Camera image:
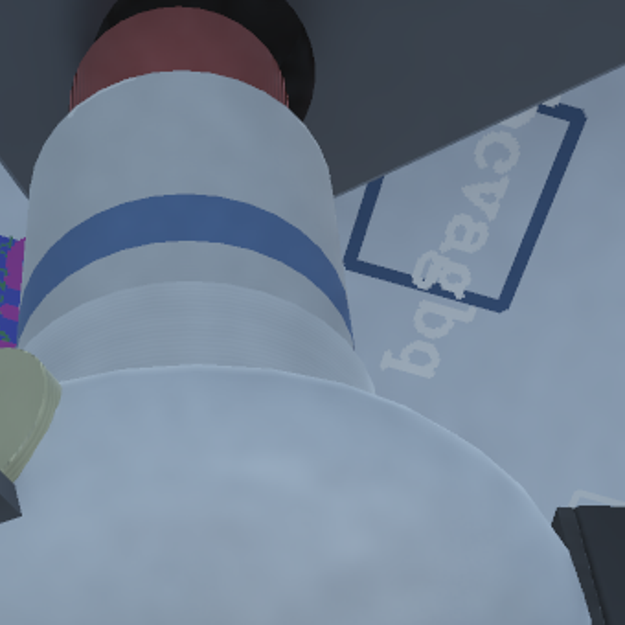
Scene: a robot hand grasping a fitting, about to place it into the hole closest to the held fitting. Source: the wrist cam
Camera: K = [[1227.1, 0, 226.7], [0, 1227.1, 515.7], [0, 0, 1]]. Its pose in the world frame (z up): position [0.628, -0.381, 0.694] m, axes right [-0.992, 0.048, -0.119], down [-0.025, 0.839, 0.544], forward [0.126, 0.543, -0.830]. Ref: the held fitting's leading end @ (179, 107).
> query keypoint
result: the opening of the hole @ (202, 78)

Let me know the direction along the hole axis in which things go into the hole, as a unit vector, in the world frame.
[0.10, -0.22, -0.97]
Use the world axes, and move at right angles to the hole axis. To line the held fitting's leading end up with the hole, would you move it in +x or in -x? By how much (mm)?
-x, 3 mm
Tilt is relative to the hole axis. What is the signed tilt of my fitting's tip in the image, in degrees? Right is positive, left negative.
-2.6°
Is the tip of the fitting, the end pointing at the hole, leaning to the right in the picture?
No
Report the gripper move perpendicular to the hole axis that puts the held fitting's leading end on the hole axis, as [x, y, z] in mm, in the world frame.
[-3.0, -2.9, 0.3]
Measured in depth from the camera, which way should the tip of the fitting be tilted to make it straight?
Away from the camera
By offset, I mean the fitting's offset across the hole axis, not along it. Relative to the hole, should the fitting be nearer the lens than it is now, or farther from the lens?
Nearer
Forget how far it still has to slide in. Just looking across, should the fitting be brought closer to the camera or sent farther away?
closer
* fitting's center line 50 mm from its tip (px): (186, 401)
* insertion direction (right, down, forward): [0.00, -0.72, 0.70]
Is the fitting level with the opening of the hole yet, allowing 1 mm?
yes
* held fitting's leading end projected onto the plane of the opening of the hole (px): (179, 103)
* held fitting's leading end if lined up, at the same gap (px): (202, 82)
